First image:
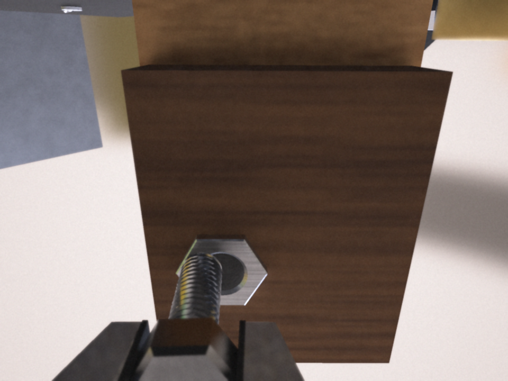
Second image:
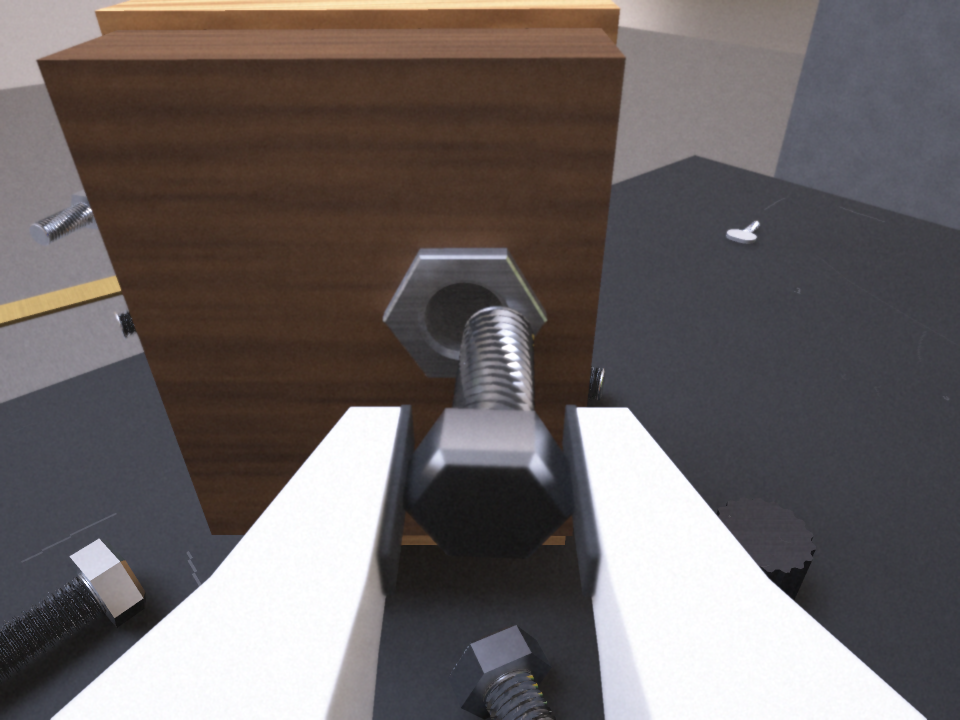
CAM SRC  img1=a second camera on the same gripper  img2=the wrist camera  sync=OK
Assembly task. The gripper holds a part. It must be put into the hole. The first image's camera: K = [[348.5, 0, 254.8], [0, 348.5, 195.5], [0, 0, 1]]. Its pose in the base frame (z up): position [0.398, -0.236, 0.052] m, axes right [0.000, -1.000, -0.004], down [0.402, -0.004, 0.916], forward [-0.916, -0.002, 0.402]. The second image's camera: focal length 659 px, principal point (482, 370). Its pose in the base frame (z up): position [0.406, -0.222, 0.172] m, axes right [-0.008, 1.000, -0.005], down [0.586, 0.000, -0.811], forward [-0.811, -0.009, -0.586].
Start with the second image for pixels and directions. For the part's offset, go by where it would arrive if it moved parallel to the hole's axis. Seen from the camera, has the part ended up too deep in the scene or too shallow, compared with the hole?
Too deep
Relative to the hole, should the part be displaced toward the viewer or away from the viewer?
Toward the viewer
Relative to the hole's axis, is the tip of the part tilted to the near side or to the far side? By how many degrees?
near side, 0.8°
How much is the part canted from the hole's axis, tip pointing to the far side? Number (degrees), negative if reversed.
-0.8
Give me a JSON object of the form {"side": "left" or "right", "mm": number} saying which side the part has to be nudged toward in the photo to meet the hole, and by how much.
{"side": "left", "mm": 5.6}
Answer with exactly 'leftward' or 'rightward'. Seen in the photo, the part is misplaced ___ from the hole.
rightward
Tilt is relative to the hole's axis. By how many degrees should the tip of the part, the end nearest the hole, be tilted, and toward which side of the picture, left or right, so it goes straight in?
2.7° to the left
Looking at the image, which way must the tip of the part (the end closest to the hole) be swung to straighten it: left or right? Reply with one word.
left
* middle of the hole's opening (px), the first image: (221, 274)
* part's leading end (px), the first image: (202, 268)
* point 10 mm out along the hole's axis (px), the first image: (218, 296)
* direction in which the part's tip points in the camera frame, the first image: [-0.05, -0.39, 0.92]
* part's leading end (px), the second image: (498, 334)
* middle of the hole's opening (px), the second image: (464, 321)
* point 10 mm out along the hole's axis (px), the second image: (462, 356)
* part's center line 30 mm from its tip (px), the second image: (490, 461)
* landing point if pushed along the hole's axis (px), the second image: (498, 333)
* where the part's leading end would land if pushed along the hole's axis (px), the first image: (202, 268)
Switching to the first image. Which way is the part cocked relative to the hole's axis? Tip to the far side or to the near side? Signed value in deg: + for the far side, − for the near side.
1.3
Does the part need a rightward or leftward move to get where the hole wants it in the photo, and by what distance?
Rightward, 5.9 mm
